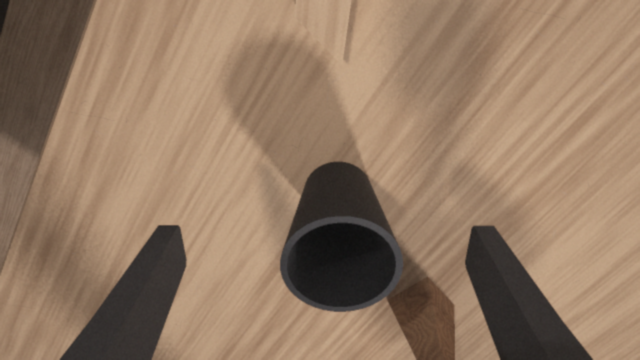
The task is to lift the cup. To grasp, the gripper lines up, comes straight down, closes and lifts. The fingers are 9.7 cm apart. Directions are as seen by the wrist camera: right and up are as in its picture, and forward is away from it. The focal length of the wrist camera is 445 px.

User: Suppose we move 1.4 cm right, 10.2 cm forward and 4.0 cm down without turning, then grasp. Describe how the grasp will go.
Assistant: It slips out as the fingers close.

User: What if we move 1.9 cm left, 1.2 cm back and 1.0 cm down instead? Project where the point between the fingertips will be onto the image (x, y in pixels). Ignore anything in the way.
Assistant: (264, 280)

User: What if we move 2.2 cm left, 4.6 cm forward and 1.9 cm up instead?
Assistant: (275, 185)
